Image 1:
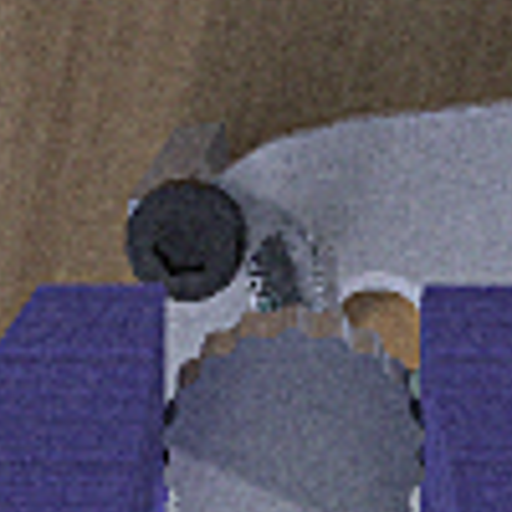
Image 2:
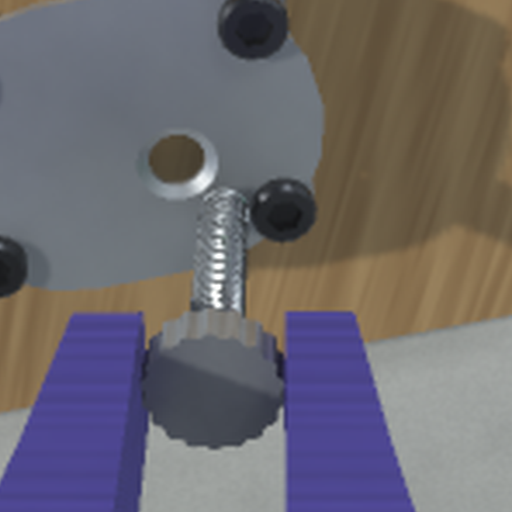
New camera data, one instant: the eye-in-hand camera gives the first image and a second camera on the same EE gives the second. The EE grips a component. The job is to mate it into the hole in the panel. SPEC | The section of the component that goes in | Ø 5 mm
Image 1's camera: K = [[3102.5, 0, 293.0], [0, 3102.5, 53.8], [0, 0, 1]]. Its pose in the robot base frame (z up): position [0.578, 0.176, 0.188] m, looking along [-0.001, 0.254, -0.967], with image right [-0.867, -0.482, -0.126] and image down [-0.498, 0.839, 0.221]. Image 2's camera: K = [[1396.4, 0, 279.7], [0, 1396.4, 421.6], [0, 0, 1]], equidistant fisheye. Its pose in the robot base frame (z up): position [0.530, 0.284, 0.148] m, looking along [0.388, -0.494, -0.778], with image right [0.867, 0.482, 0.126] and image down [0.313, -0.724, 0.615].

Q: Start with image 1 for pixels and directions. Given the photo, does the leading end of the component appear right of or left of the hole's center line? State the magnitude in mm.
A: 5.7 mm left
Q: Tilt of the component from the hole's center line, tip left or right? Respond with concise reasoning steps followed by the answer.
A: Tip at (293, 268)
30 mm back along its center line: (293, 454)
If it were straight, that would be at (209, 459)
The difference has a component of 76.7 px right
At about 22.14 px/mm, that's 76.7 / 22.14 = 3.5 mm
Its rear end leans asin(3.5 / 30) = 7° that way, so its tip points left
Answer: left
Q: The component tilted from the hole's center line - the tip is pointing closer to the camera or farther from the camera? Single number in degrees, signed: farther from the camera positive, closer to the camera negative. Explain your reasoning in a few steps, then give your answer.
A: If it were straight, the component would be seen about 18° from end-on
It's seen about 16° from end-on
Its rear end leans 18 - 16 = 2° closer to the camera, so its tip points farther from the camera
Answer: +2
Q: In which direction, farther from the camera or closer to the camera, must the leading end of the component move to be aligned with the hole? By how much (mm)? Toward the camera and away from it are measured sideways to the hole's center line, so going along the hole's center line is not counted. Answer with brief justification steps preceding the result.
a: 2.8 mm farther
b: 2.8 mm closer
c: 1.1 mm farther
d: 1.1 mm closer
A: Image 1: tip at (293, 268), hole at (376, 341)
Image 2: tip at (224, 209), hole at (177, 163)
Let g be the gap along the axis, d the offset away from image 1's camera, and s the offset to the right in image 1
s ≈ -5.7 mm
In image 1 it looks -2.4 mm out along the axis: 0.33 g + 0.94 d + 0.05 s = -2.4
In image 2 it looks 5.1 mm out along the axis: 0.47 g - 0.81 d - 0.37 s = 5.1
Solving: g = 1.5 mm, d = -2.8 mm
Answer: a
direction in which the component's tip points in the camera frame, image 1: [0.00, -0.21, 0.98]
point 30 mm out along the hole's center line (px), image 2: (201, 335)
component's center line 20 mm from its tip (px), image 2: (216, 323)
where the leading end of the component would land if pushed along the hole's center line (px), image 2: (222, 200)
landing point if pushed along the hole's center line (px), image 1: (297, 259)
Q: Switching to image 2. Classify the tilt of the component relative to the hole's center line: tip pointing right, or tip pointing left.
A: right
